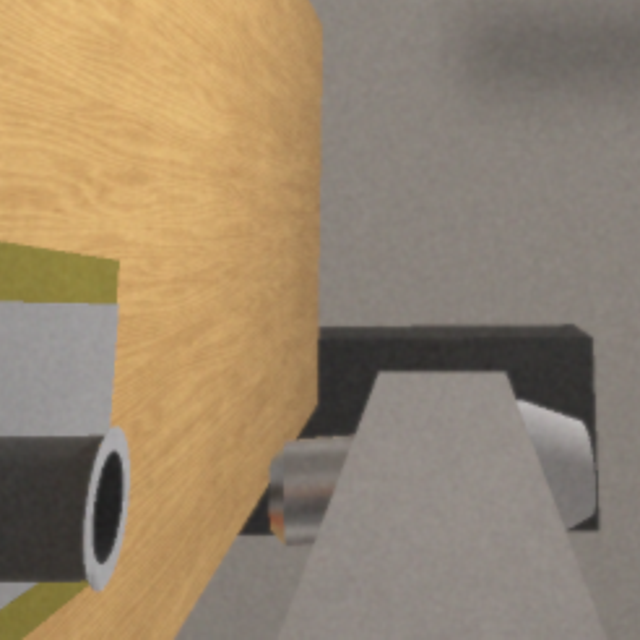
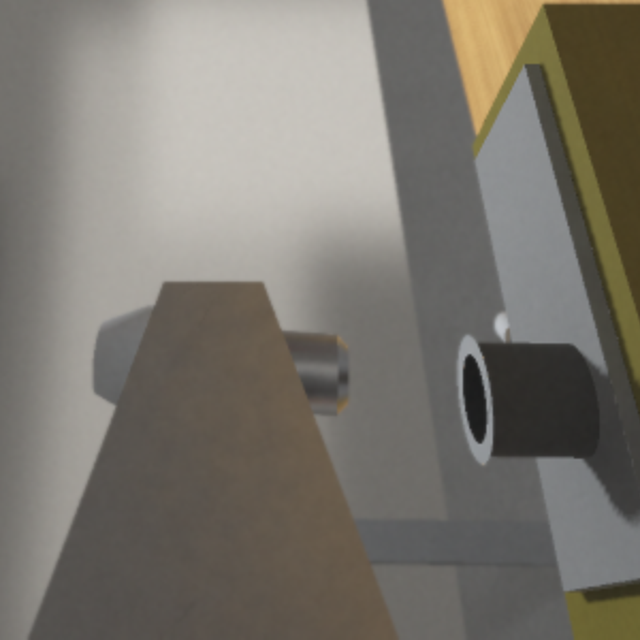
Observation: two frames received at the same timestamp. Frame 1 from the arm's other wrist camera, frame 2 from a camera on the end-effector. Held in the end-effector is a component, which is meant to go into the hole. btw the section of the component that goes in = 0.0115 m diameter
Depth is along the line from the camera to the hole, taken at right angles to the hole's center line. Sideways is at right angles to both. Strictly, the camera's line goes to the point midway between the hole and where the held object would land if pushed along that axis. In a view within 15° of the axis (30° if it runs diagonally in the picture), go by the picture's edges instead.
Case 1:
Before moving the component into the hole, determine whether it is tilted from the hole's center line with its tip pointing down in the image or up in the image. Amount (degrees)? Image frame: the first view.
4° down
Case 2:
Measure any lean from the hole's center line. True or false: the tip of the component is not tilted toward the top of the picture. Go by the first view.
True
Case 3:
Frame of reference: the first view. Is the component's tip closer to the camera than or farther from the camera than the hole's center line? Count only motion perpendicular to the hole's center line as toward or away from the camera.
Farther
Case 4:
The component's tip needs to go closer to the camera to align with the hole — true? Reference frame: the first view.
Yes
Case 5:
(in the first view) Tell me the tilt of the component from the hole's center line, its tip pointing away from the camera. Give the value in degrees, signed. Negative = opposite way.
-4
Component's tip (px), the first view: (271, 493)
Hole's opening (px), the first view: (108, 506)
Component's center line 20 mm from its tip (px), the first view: (438, 479)
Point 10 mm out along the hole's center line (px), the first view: (194, 505)
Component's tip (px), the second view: (347, 375)
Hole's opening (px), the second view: (474, 397)
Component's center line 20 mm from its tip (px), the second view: (216, 365)
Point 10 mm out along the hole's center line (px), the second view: (406, 397)
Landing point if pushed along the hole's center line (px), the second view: (469, 376)
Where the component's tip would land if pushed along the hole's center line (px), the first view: (116, 495)
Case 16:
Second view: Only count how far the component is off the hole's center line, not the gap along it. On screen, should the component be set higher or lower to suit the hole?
lower
